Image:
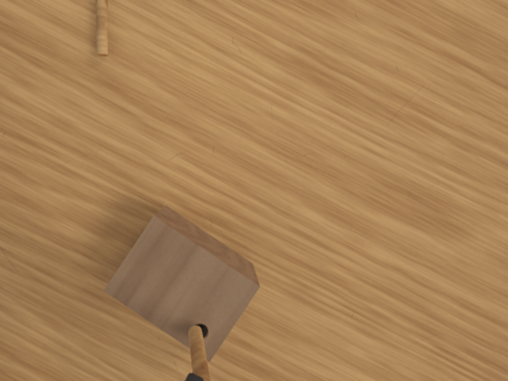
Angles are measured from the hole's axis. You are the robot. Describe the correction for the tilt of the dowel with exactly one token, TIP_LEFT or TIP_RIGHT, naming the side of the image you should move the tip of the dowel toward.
TIP_RIGHT
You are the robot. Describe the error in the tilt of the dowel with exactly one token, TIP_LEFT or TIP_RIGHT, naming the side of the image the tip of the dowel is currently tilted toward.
TIP_LEFT
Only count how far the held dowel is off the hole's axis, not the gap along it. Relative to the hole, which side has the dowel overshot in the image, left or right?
Left
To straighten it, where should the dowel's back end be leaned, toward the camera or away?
It should be leaned toward the camera.
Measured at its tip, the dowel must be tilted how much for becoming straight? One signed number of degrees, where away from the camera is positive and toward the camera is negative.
+2.8°
